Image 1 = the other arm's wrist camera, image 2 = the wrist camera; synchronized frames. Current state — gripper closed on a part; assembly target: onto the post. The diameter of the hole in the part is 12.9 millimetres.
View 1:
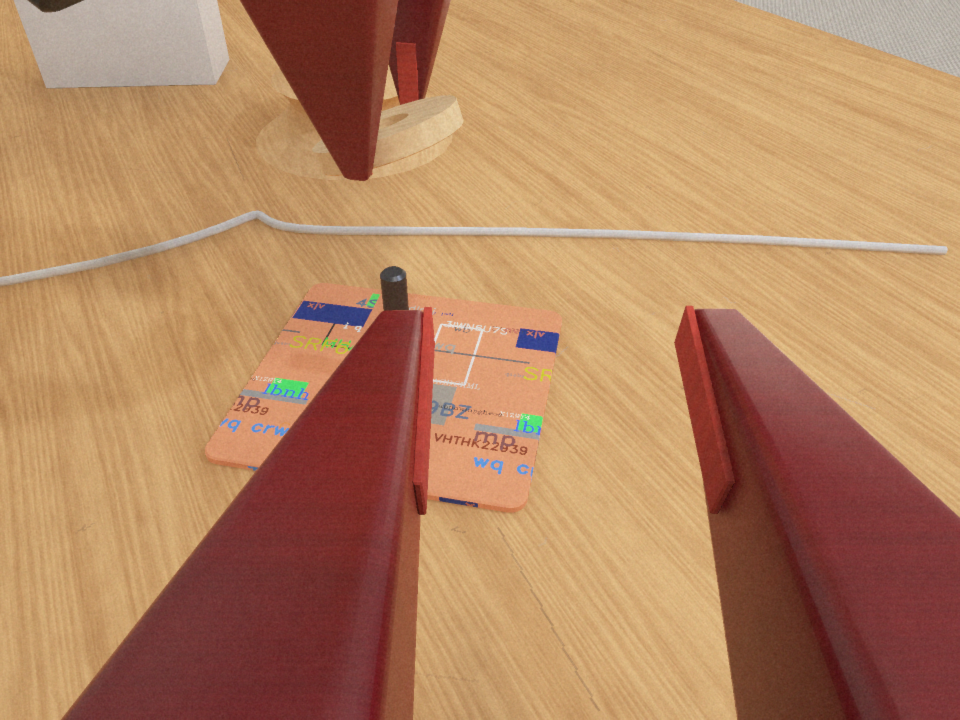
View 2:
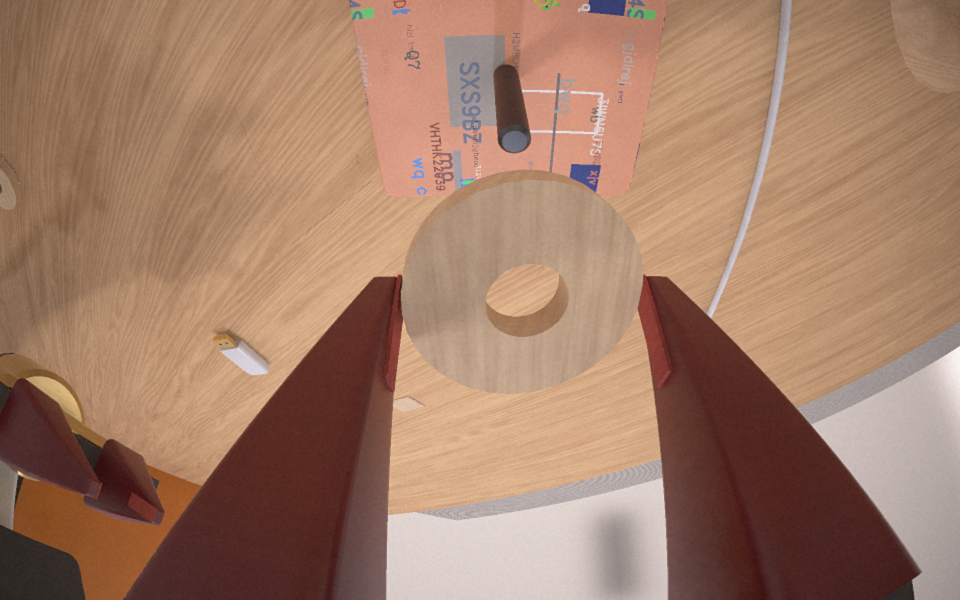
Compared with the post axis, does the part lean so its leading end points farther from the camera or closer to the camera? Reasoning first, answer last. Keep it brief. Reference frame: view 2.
If it were straight, the part would be seen about 49° from end-on
It's seen about 31° from end-on
Its tail end leans 49 - 31 = 18° closer to the camera, so its leading end points farther from the camera
Final answer: Farther
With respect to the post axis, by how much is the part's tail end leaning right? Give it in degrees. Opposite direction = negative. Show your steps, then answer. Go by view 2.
Leading end at (520, 283)
10 mm back along its center line: (533, 317)
If it were straight, that would be at (524, 334)
The difference has a component of 10.3 px right
At about 6.87 px/mm, that's 10.3 / 6.87 = 1.5 mm
Its tail end leans asin(1.5 / 10) = 9° that way, so its leading end points left
Final answer: +9
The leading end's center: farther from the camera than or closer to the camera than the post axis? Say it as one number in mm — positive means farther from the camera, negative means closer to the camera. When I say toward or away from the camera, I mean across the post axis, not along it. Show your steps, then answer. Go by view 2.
View 2: leading end at (520, 283), post at (514, 141)
View 1: leading end at (392, 145), post at (392, 271)
Let g be the gap along the axis, d the offset away from view 2's camera, and s the offset to the right in view 2
s ≈ -1.6 mm
In view 2 it looks 22.5 mm out along the axis: 0.51 g + 0.86 d + 0.01 s = 22.5
In view 1 it looks 31.4 mm out along the axis: 0.83 g - 0.12 d + 0.54 s = 31.4
Solving: g = 39.3 mm, d = 2.9 mm
Final answer: +2.9
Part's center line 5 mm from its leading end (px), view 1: (385, 126)
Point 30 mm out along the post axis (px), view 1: (384, 175)
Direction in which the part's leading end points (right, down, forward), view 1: [0.30, 0.83, 0.46]
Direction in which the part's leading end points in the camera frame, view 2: [-0.10, -0.52, 0.85]
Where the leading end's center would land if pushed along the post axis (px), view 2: (508, 153)
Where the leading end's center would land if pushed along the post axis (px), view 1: (402, 275)
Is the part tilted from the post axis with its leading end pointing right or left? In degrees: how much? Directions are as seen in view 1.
Right, 16°
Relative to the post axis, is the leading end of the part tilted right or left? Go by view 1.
Right
